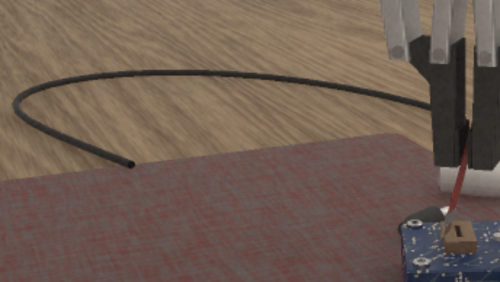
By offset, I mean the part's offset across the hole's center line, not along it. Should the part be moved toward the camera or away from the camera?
away from the camera

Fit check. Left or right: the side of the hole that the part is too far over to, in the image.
Left

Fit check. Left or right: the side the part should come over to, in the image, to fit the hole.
Right

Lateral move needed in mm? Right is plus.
5.0 mm

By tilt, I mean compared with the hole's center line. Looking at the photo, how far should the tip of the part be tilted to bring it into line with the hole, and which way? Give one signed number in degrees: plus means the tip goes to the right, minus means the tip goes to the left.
14°

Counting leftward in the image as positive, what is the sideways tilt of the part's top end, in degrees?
-14°

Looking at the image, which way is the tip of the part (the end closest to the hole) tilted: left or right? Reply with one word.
left

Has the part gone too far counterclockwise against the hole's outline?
No

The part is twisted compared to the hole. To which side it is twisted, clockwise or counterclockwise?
Clockwise
